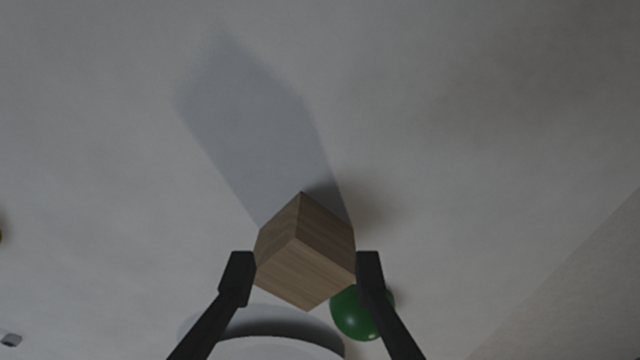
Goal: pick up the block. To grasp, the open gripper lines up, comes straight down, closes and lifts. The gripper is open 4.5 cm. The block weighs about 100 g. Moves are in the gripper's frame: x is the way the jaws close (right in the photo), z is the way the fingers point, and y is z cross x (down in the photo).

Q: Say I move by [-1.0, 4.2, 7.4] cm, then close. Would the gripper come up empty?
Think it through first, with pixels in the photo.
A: Open fingertips: [271, 221] and [329, 220]
Their height above the table: 1.5 cm
Way in: a finger hits the block at [332, 263].
Answer: Yes
